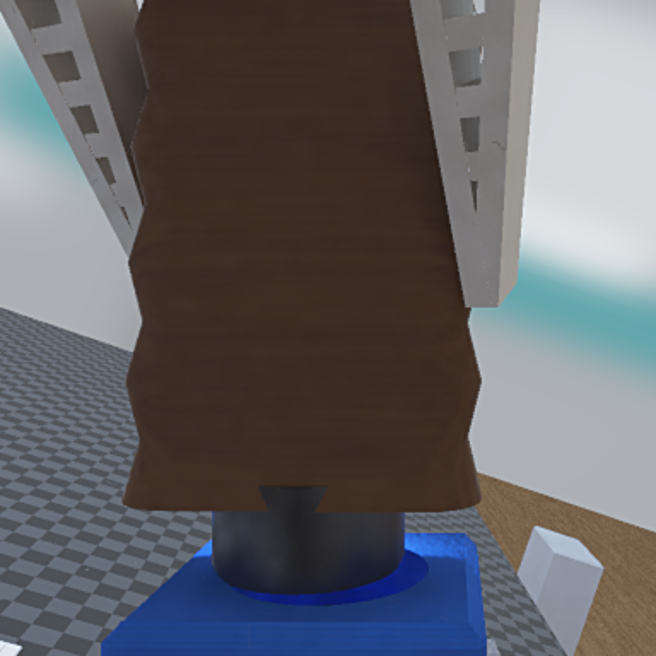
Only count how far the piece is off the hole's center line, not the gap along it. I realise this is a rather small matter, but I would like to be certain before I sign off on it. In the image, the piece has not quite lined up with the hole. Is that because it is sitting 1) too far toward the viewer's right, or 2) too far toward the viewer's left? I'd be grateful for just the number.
2
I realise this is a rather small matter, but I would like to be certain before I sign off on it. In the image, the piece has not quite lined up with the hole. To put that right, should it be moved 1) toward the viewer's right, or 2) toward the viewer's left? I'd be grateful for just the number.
1
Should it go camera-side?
No.
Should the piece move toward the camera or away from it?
away
